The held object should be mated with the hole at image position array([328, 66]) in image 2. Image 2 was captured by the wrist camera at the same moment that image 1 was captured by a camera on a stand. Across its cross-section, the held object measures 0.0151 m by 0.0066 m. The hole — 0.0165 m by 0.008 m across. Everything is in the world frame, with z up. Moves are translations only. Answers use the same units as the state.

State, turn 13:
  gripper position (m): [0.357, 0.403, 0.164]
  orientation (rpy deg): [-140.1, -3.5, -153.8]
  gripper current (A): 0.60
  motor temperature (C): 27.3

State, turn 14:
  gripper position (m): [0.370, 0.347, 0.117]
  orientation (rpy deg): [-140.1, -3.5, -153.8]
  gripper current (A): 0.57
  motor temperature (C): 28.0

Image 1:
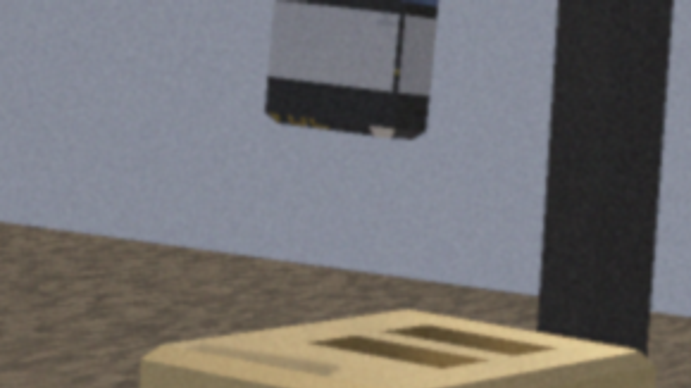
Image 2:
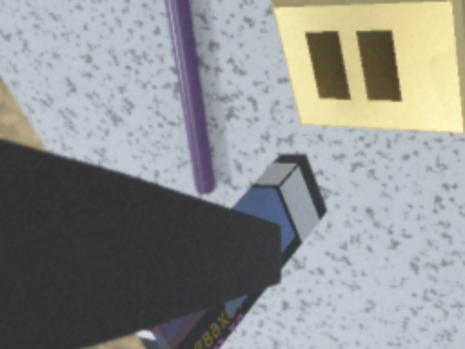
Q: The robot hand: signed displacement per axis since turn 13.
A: [0.013, -0.056, -0.047]

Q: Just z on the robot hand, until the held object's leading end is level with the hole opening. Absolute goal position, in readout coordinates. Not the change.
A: [0.370, 0.347, 0.098]
